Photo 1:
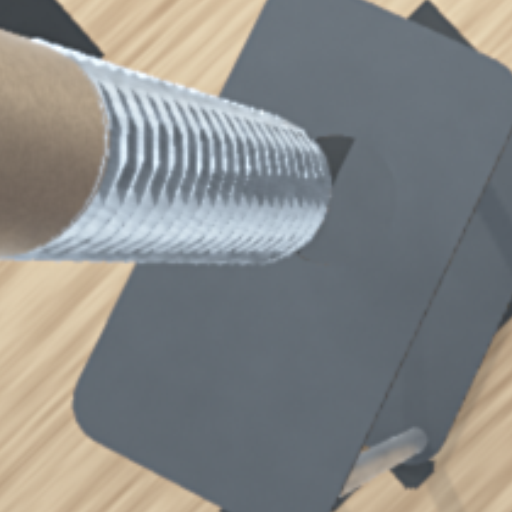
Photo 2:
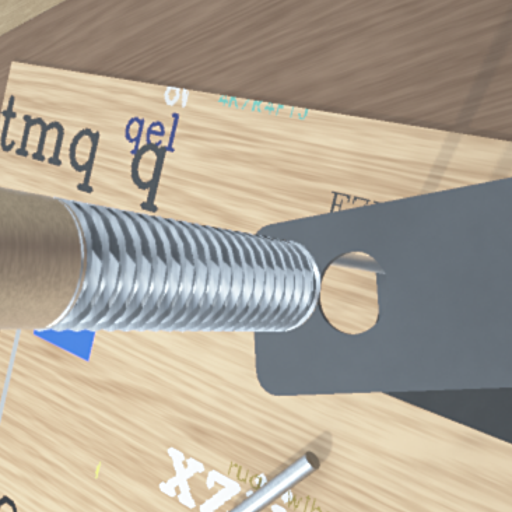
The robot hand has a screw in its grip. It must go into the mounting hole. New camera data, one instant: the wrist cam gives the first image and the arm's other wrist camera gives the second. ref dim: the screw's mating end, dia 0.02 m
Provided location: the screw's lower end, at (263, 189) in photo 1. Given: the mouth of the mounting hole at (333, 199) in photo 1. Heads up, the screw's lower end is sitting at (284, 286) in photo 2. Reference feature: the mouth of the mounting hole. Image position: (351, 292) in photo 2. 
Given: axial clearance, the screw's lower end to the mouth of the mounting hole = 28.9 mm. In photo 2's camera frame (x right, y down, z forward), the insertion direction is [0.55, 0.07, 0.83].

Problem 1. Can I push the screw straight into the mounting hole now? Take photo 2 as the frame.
Yes. It's lined up and straight, so guide it straight in.
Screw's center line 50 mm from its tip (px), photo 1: (69, 157)
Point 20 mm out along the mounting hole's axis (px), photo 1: (288, 193)
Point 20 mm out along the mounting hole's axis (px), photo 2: (306, 287)
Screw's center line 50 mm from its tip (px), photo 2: (101, 268)
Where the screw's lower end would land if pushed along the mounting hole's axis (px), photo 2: (351, 293)
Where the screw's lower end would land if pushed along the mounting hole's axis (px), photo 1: (332, 200)
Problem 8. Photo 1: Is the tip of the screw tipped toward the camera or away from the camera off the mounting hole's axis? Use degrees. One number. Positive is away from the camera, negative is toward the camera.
0
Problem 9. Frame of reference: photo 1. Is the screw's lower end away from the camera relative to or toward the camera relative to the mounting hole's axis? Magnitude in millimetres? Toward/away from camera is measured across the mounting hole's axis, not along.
0 mm
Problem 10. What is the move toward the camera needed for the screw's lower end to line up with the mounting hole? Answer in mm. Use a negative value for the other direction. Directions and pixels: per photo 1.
0
